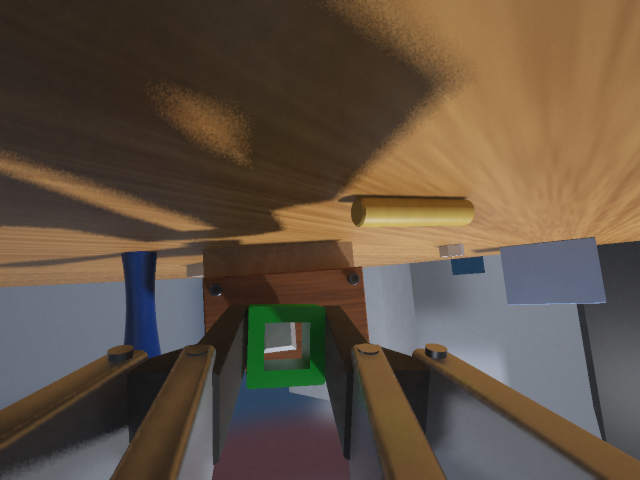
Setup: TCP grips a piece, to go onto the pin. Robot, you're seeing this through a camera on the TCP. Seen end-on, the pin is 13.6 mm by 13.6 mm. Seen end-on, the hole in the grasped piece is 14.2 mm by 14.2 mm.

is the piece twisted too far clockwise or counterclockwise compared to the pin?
clockwise
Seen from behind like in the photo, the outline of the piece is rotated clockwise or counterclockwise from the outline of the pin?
clockwise
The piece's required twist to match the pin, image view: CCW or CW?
CCW
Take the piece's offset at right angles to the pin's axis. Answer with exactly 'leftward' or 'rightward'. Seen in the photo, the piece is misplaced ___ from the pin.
rightward
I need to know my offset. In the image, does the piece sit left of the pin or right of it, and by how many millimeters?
Right of it, 0.6 mm
